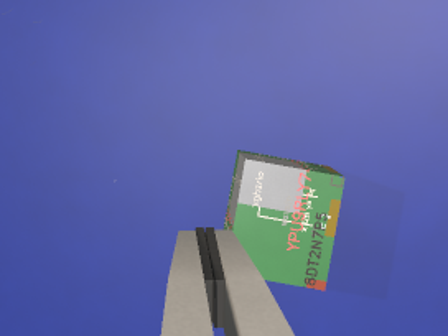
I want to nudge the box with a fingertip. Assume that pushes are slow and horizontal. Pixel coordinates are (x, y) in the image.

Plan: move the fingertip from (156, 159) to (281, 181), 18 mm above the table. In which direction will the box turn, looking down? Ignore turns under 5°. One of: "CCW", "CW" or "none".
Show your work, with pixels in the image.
In the image, it goes mostly right.
The center of mass is at (279, 217).
The push's line passes above the center of mass.
Pushing right, above the center of mass, turns it clockwise.
Answer: CW
